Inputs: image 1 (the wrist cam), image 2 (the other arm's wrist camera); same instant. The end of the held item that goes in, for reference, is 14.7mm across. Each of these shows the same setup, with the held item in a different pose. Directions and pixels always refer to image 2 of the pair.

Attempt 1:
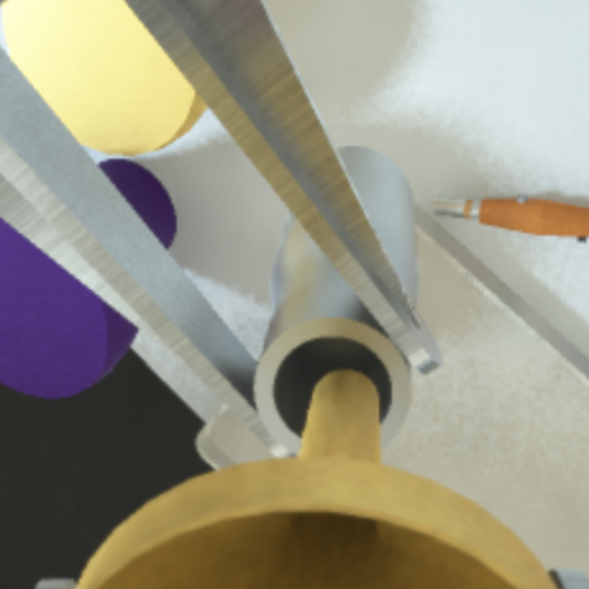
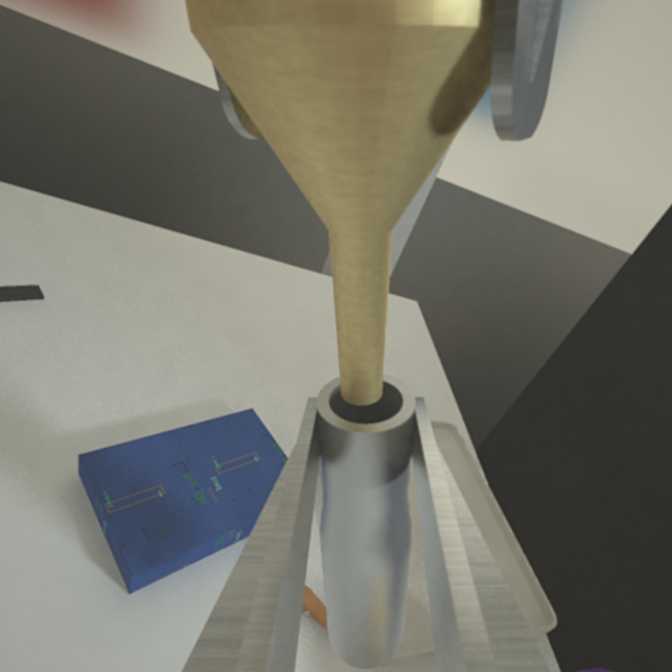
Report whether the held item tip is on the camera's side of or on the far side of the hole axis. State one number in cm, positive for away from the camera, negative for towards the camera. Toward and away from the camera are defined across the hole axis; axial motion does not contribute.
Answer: +0.22
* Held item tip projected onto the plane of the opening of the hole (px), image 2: [361, 394]
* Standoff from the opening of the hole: 0.09 cm

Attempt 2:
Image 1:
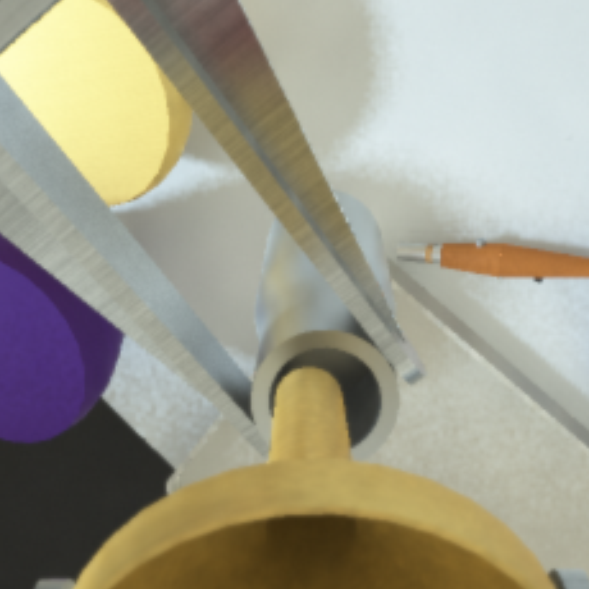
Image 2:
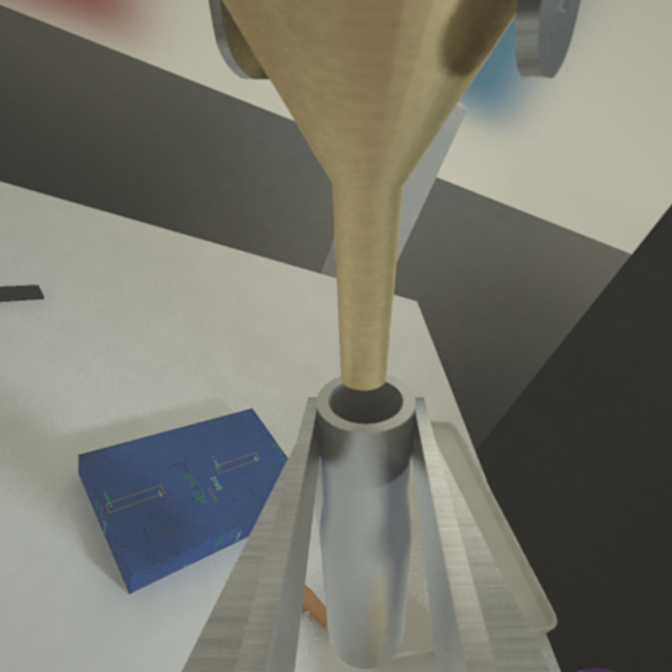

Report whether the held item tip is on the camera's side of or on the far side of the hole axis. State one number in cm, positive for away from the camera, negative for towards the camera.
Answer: -0.57
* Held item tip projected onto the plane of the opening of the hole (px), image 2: [363, 412]
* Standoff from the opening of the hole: 1.15 cm

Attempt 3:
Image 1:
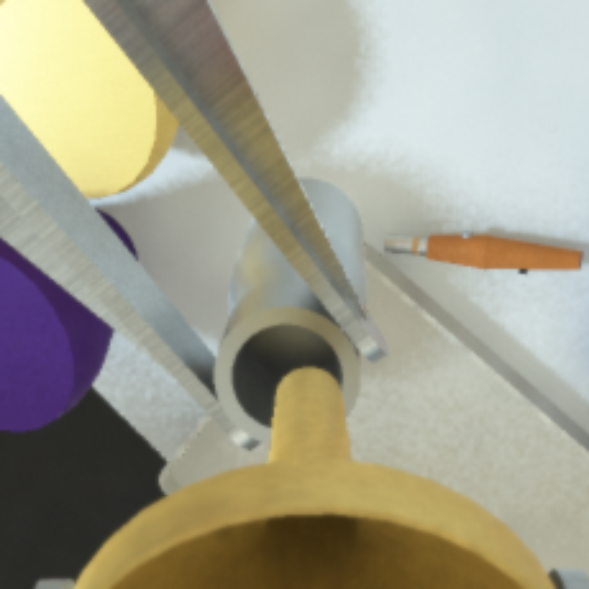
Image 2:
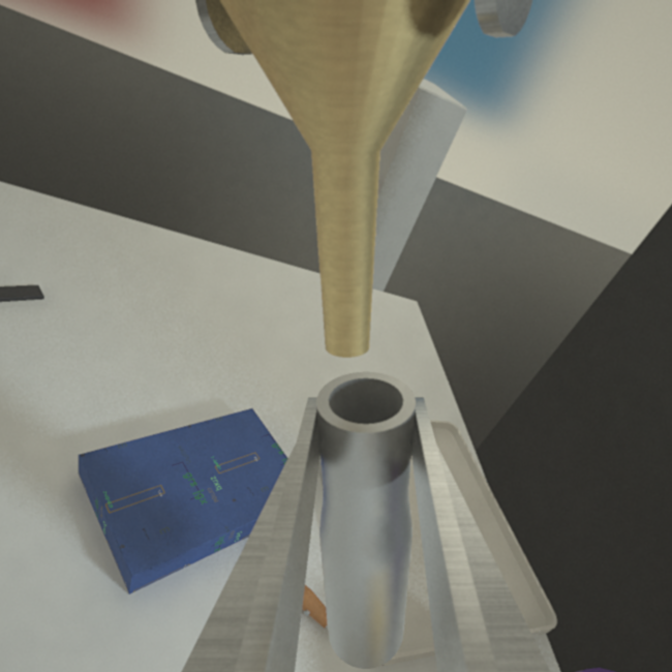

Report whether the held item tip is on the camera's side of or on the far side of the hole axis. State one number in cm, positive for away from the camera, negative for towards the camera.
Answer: +0.12
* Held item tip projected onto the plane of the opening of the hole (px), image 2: [348, 397]
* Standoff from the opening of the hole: 1.67 cm

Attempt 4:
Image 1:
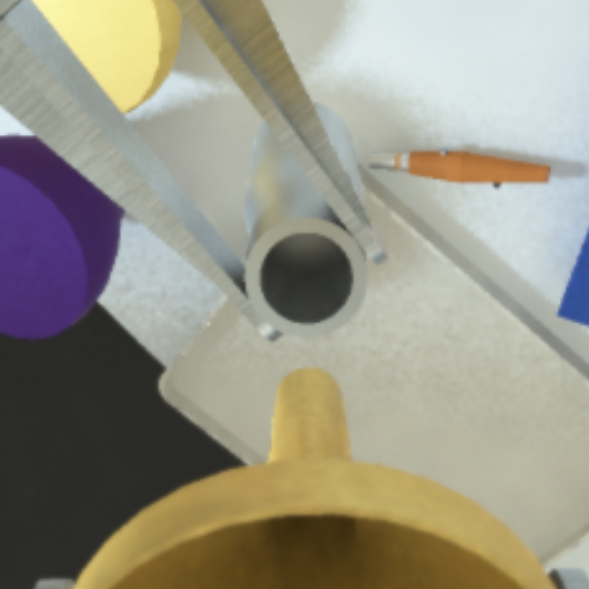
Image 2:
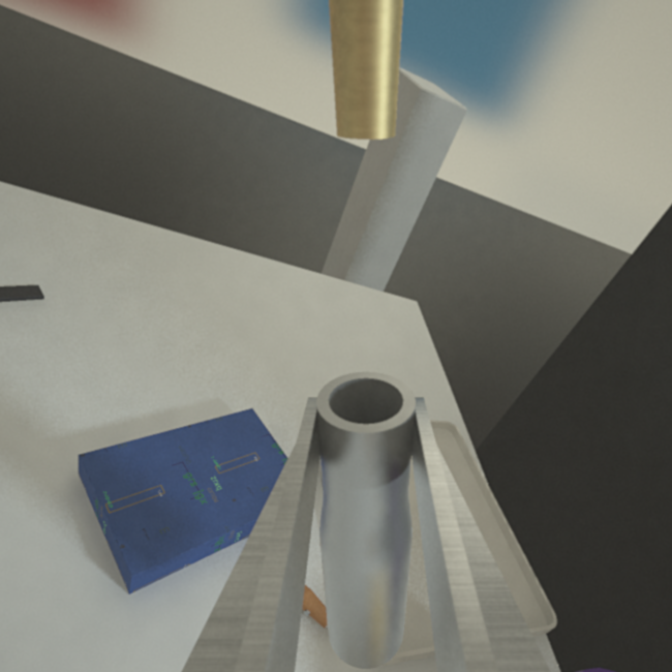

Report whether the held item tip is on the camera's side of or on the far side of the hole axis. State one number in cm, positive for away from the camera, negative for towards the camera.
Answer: 0.00
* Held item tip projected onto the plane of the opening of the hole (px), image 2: [365, 399]
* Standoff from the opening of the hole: 6.70 cm

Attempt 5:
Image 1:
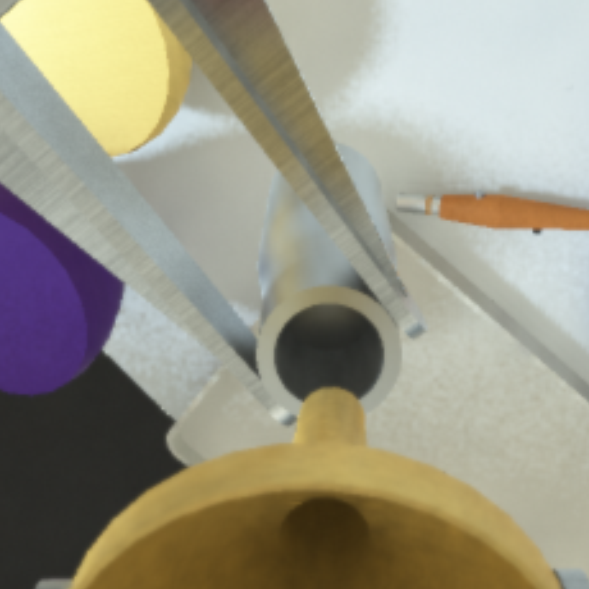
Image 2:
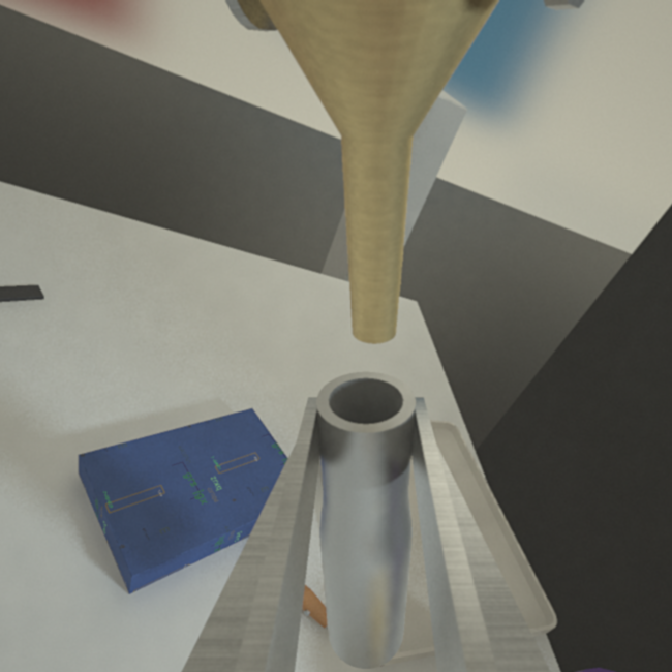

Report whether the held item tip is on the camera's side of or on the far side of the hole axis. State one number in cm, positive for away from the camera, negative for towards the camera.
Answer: +0.35
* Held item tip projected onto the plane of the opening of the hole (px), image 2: [373, 392]
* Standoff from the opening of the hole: 2.00 cm
